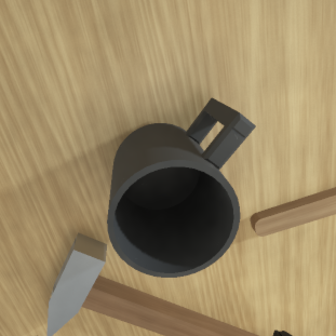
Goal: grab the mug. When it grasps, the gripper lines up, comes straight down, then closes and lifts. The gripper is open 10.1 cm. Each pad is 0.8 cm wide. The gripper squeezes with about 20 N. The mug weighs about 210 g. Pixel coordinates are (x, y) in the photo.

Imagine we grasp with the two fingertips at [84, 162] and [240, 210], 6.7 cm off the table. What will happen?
It's held firmly, and lifts cleanly.
